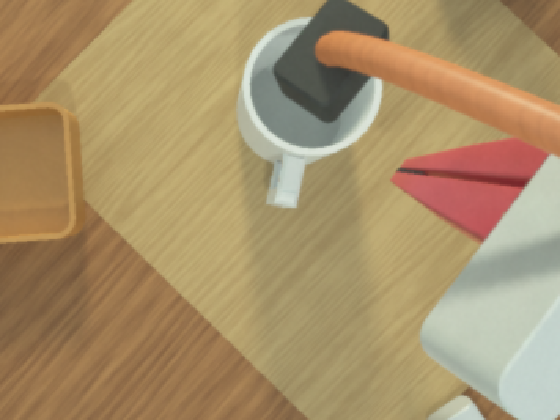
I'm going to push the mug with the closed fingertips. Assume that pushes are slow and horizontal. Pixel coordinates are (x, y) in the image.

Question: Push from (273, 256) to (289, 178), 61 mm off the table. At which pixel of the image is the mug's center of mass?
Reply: (297, 111)

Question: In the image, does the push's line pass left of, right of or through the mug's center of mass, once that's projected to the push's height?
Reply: Through it

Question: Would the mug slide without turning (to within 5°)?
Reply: Yes
